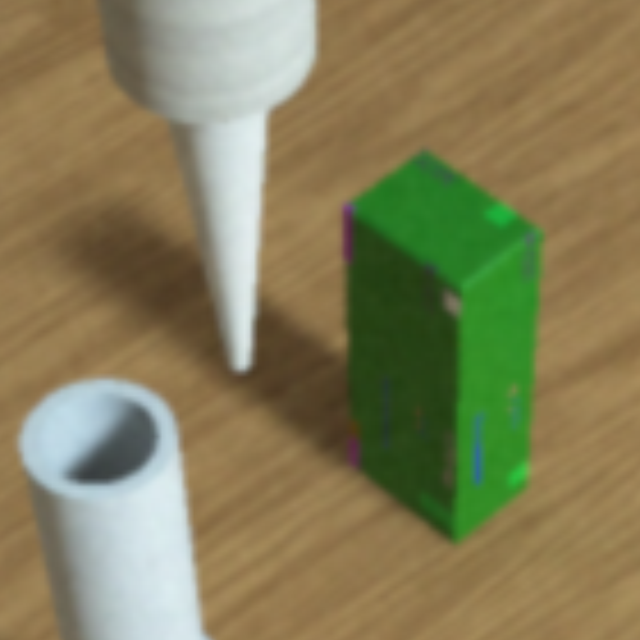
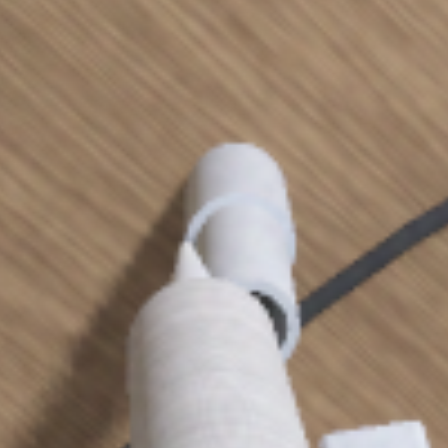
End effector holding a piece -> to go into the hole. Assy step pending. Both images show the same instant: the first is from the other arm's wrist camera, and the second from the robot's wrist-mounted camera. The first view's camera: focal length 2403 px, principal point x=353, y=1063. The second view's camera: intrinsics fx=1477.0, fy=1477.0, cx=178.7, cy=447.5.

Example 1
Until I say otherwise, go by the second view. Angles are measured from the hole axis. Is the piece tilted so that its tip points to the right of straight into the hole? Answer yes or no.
no
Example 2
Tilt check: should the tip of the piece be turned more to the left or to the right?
right
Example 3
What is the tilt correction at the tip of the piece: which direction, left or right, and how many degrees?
Right, 3.1°
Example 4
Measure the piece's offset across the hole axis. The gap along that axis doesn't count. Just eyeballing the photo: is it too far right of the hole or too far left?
It's too far left.
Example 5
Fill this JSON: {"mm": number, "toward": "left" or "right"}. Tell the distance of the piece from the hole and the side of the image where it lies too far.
{"mm": 9, "toward": "left"}
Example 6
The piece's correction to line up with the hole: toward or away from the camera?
Away
